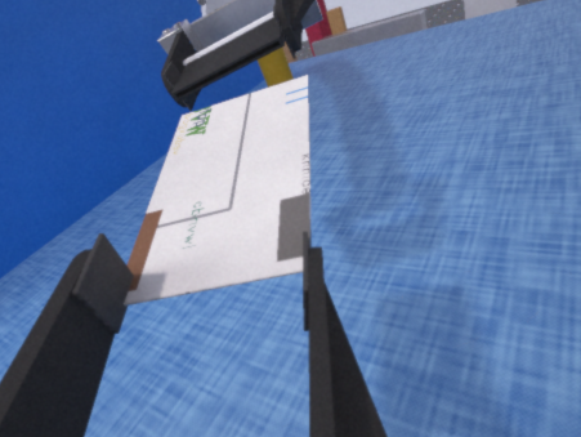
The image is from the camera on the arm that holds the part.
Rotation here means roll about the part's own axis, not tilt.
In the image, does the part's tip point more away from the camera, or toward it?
away

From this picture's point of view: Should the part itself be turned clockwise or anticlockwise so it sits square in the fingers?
clockwise

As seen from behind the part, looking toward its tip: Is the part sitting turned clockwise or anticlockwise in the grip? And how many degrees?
18.2° anticlockwise
